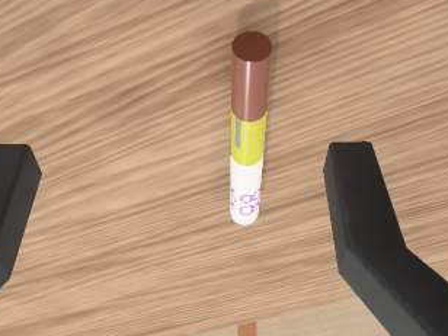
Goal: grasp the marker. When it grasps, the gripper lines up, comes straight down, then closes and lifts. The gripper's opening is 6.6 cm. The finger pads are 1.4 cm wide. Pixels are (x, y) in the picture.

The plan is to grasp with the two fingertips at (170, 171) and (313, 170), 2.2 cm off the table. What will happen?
The fingers miss it, and close on air.
